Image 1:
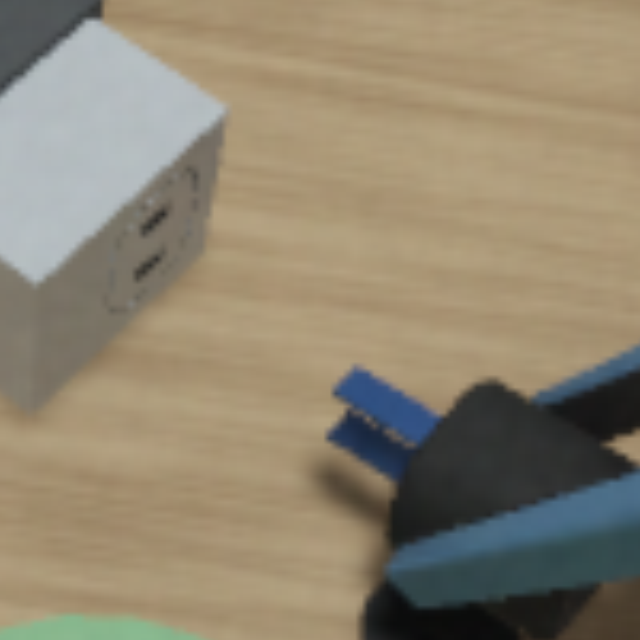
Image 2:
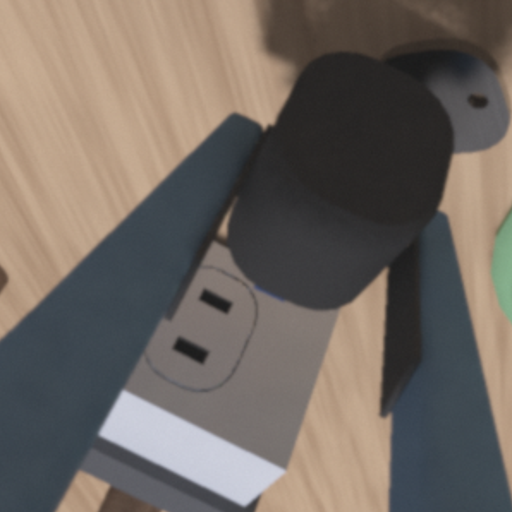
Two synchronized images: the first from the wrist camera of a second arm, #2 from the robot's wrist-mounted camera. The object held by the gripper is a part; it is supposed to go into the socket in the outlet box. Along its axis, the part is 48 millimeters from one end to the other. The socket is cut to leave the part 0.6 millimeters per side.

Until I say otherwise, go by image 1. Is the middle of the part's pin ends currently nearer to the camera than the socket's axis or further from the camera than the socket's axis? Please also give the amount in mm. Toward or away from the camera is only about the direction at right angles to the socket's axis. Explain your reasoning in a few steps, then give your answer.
Image 1: tip at (340, 401), socket at (152, 243)
Image 2: tip at (282, 262), socket at (203, 324)
Let g be the gap along the axis, d the offset away from image 1's camera, and s the offset downward in image 1
s ≈ 3.1 mm
In image 1 it looks 39.6 mm out along the axis: 0.94 g + 0.33 d = 39.6
In image 2 it looks 6.3 mm across the axis (right is positive): -0.61 d + 0.8 s = 6.3
Solving: g = 44.3 mm, d = -6.3 mm
So: nearer, 6.3 mm

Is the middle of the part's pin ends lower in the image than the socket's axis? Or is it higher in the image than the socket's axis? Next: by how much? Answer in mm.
lower, 3.1 mm

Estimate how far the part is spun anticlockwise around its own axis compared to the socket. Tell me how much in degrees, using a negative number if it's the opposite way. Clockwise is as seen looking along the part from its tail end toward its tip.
2

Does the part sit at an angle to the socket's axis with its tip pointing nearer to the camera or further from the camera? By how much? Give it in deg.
further, 4°

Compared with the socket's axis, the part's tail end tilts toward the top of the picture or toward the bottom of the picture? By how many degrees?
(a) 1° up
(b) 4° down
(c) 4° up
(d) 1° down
c

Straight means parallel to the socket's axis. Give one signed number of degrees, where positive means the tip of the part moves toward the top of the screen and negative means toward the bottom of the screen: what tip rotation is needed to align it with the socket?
4
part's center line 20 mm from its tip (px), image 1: (445, 467)
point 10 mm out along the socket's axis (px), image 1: (197, 275)
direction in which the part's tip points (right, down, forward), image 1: [-0.74, -0.55, 0.39]
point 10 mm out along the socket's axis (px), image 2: (215, 306)
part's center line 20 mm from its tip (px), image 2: (313, 216)
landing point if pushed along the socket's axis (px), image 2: (219, 350)
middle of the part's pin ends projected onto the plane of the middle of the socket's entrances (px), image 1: (131, 251)

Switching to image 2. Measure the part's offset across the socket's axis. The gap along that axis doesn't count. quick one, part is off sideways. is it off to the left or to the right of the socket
to the right

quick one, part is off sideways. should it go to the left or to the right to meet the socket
to the left
